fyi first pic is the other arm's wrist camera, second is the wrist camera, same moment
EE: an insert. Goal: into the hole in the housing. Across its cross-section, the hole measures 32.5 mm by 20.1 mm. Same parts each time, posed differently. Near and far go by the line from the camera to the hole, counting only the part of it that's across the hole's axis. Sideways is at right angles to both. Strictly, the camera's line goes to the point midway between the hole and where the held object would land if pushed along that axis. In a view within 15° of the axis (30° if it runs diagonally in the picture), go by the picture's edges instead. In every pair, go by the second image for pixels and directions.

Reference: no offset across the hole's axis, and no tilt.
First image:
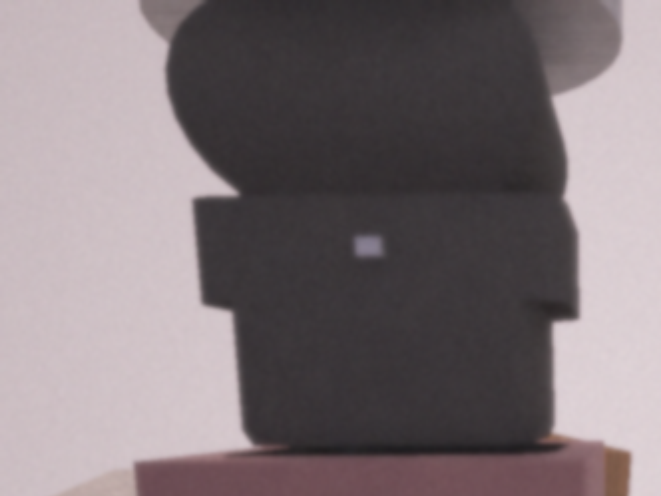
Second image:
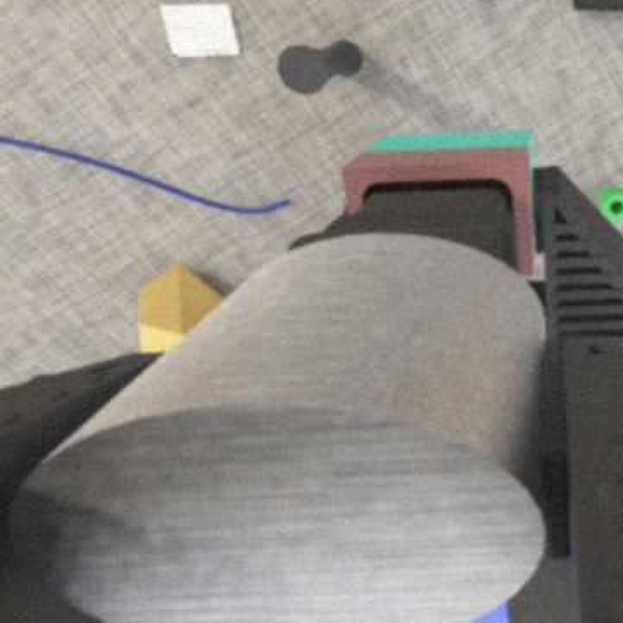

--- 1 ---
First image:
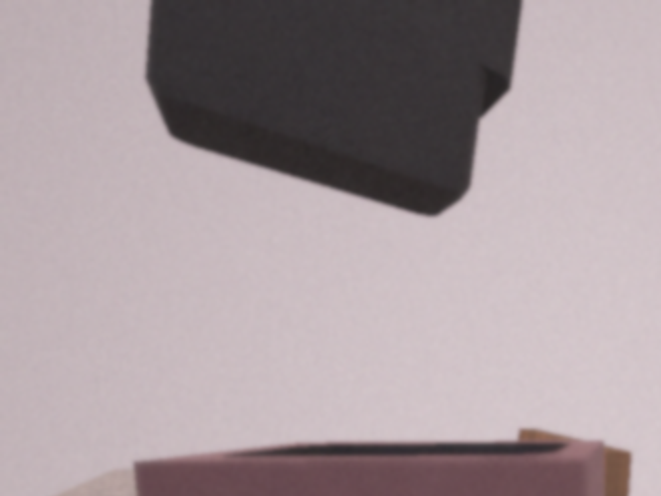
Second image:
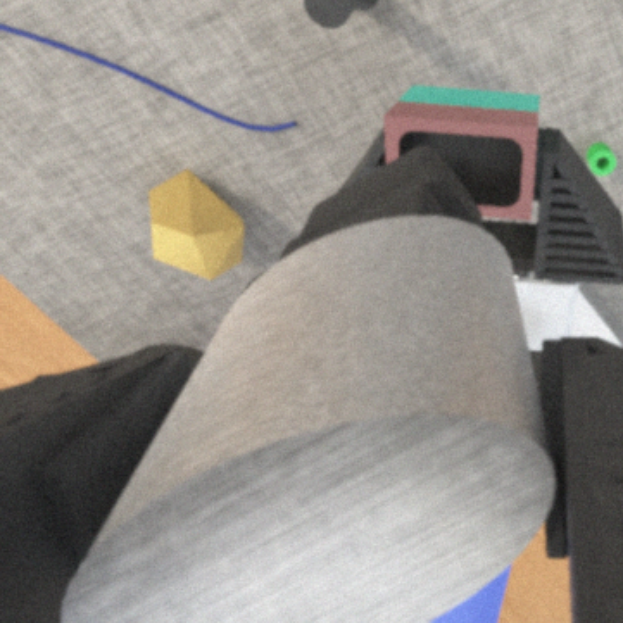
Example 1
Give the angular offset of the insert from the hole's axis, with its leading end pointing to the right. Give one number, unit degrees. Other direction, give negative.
-9
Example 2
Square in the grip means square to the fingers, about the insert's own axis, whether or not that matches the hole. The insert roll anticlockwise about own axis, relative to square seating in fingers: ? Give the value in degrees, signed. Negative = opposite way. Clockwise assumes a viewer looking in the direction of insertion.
26
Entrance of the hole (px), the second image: (460, 170)
